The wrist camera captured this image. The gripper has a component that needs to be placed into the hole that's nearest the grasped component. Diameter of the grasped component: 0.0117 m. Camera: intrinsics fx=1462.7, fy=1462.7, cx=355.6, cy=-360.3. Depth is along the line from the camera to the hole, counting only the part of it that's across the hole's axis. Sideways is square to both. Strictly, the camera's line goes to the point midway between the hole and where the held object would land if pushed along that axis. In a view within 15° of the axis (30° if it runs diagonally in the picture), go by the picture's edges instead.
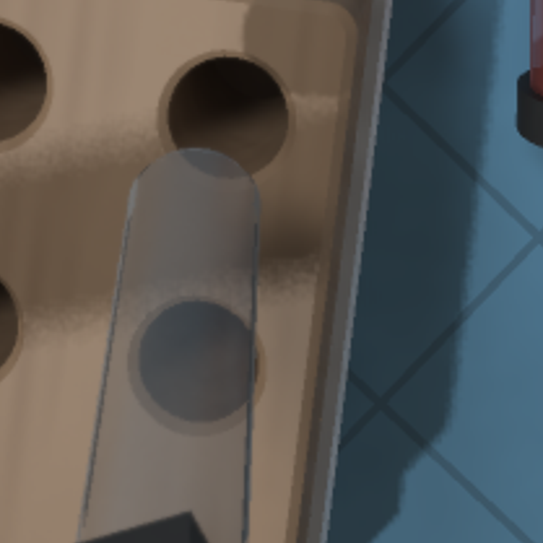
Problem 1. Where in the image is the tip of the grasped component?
(195, 196)
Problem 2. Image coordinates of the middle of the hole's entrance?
(226, 120)
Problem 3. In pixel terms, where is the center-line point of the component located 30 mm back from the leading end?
(166, 501)
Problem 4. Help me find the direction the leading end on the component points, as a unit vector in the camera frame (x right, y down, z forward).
[-0.03, -0.36, 0.93]
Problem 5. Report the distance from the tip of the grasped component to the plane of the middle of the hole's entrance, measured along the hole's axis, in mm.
22 mm
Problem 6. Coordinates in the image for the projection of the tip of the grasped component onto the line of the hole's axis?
(185, 203)
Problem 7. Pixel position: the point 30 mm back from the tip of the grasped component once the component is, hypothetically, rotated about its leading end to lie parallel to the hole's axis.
(114, 362)
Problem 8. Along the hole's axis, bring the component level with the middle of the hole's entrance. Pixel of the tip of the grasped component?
(235, 114)
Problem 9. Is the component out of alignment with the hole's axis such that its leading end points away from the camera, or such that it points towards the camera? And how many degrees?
Towards, 16 degrees
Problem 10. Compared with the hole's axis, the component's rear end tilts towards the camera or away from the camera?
Away
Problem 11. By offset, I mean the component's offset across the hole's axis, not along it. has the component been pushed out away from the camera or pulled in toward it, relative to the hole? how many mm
pulled in toward the camera, 1 mm
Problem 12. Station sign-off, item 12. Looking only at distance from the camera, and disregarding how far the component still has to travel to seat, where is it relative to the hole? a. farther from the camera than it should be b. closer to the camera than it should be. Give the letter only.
b
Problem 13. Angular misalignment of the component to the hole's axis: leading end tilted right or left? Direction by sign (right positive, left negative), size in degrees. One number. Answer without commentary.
-15
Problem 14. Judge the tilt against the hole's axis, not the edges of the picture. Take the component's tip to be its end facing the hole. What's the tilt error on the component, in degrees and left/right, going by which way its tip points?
15° left
